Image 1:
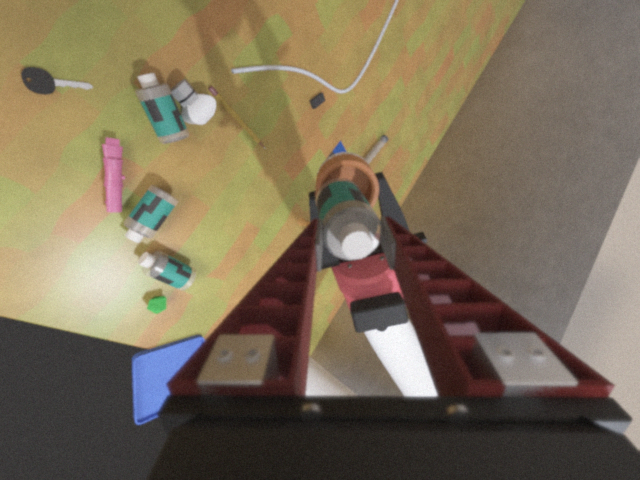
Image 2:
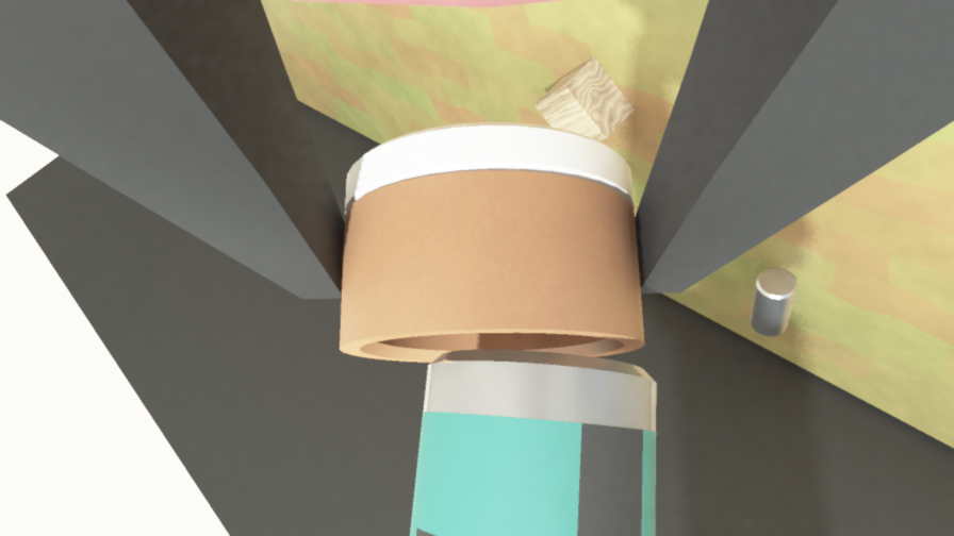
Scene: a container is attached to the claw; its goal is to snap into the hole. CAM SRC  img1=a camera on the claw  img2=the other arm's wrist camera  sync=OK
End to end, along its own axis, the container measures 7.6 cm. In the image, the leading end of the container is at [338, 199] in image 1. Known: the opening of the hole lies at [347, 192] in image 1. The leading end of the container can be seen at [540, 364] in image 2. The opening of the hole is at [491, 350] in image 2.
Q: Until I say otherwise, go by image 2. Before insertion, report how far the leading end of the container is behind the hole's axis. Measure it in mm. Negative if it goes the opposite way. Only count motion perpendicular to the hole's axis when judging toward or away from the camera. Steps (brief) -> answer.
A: Image 2: leading end at [540, 364], hole at [491, 350]
Image 1: leading end at [338, 199], hole at [347, 192]
Let g be the gap along the axis, d the offset away from image 2's camera, and s the offset to the right in image 2
s ≈ 8.5 mm
In image 2 it looks 2.6 mm out along the axis: 0.99 g + 0.11 d = 2.6
In image 1 it looks 4.1 mm out along the axis: 0.35 g - 0.93 d + 0.07 s = 4.1
Solving: g = 2.9 mm, d = -2.7 mm
Answer: -2.7
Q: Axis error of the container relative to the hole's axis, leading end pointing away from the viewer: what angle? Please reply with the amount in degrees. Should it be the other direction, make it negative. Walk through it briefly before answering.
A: If it were straight, the container would be seen about 85° from end-on
It's seen about 84° from end-on
Its back end leans 85 - 84 = 1° toward the viewer, so its leading end points away from the viewer
Answer: +1
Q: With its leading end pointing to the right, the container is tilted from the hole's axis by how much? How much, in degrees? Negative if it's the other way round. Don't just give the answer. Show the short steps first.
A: Leading end at [540, 364]
20 mm back along its center line: [533, 488]
If it were straight, that would be at [545, 488]
The difference has a component of 11.9 px to the left
At about 6.17 px/mm, that's 11.9 / 6.17 = 1.9 mm
Its back end leans asin(1.9 / 20) = 5° that way, so its leading end points to the right
Answer: +5
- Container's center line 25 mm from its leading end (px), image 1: [343, 211]
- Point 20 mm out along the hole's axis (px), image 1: [349, 201]
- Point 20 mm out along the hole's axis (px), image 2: [493, 468]
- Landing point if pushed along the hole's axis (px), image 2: [539, 347]
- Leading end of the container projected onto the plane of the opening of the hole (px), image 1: [338, 198]
